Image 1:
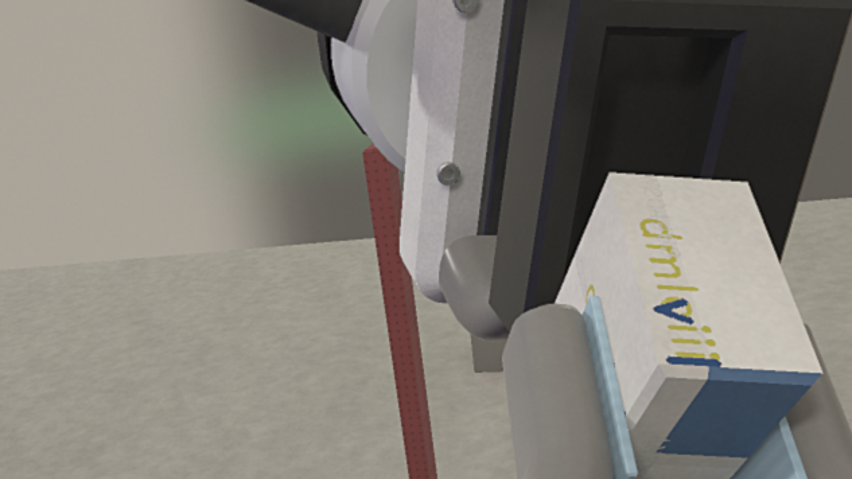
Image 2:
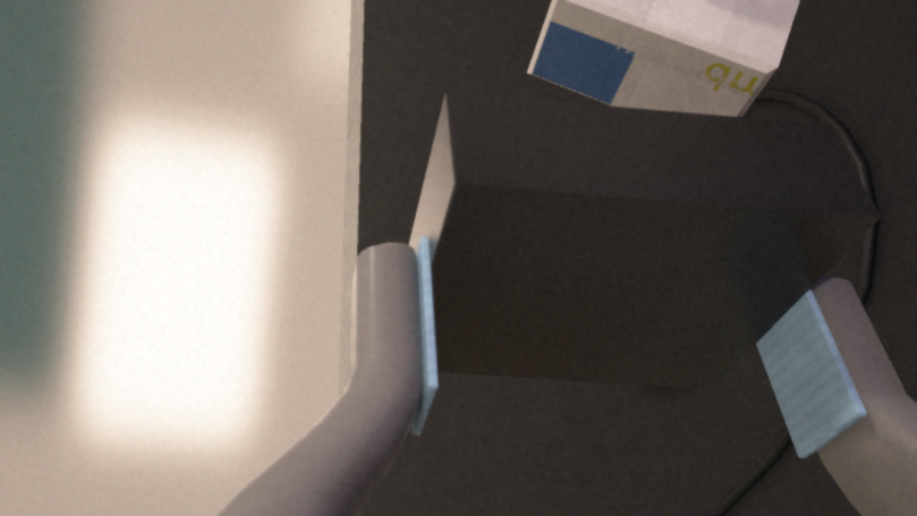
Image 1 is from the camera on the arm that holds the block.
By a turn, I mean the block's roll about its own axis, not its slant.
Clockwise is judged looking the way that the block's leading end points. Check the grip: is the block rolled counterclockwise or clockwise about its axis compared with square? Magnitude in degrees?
0°
